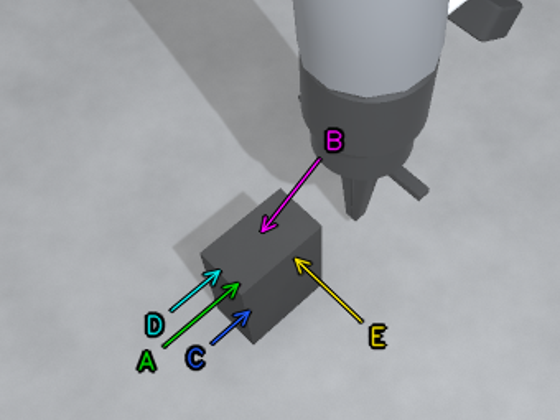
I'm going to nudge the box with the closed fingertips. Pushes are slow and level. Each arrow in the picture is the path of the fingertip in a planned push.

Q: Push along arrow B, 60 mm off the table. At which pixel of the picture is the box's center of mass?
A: (266, 269)

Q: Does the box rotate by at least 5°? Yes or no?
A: Yes
